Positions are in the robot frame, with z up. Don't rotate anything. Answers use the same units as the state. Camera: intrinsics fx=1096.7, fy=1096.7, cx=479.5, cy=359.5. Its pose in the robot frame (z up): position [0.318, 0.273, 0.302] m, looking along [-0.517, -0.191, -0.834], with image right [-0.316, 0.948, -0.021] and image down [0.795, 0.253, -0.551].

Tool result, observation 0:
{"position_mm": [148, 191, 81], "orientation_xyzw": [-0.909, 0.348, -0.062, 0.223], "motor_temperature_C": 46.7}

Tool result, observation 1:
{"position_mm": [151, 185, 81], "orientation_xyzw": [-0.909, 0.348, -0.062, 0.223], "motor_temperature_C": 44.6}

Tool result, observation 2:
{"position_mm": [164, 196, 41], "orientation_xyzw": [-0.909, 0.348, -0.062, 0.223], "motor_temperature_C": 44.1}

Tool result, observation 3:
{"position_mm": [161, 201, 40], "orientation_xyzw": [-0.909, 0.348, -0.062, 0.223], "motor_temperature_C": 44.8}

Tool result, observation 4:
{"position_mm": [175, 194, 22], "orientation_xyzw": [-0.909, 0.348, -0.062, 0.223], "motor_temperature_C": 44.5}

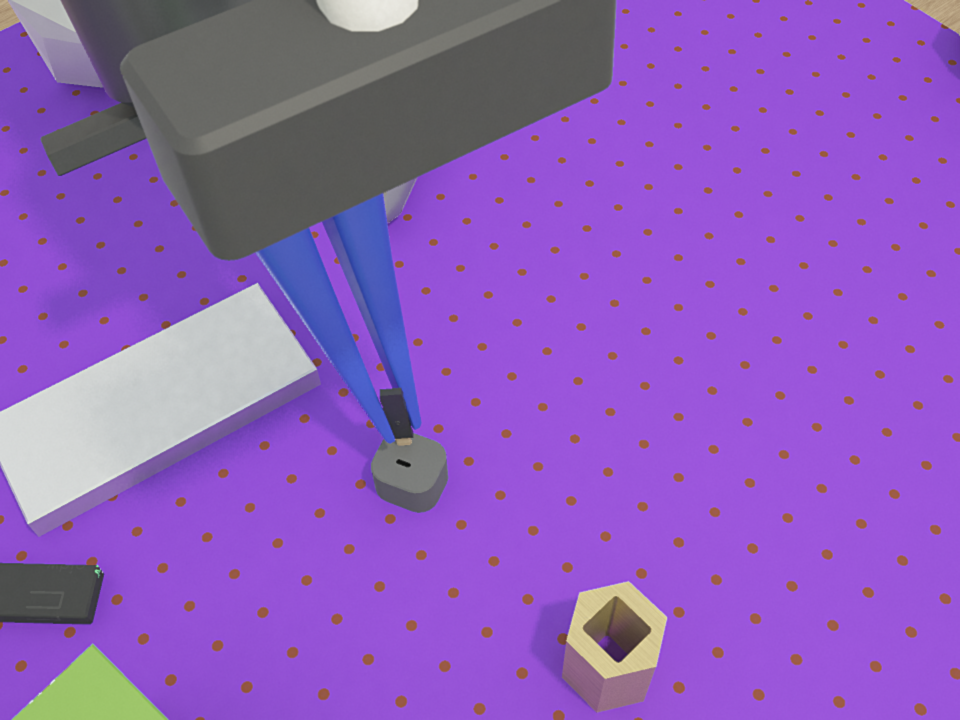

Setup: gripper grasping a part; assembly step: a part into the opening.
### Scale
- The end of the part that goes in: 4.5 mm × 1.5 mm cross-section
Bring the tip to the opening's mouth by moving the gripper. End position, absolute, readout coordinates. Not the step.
[181, 196, 22]
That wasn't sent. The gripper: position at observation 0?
[148, 191, 81]
